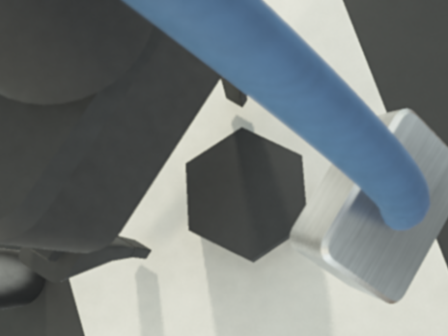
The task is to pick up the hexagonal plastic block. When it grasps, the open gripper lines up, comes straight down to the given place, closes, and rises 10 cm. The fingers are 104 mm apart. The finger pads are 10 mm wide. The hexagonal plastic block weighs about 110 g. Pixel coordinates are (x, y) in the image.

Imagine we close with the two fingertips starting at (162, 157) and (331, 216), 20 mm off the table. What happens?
It's held firmly, and lifts cleanly.
